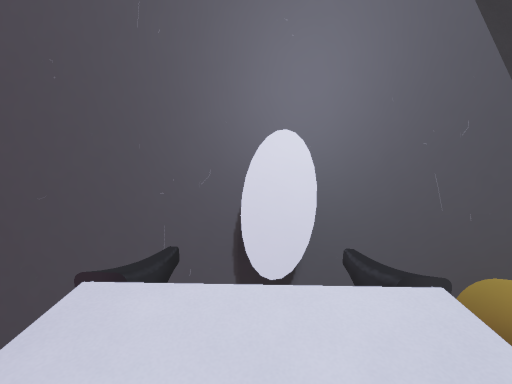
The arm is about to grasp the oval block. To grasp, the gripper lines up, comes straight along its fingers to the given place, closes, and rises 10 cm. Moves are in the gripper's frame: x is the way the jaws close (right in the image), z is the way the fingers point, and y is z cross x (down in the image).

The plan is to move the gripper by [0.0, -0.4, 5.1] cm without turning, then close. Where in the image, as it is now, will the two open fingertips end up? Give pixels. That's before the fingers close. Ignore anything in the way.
[199, 218] and [321, 219]

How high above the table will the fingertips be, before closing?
0.6 cm

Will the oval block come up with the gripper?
Yes

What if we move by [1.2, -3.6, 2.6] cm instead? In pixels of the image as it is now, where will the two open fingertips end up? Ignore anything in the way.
[207, 182] and [354, 183]

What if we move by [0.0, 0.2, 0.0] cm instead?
[179, 257] and [342, 259]

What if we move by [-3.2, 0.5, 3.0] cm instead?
[146, 240] and [280, 242]
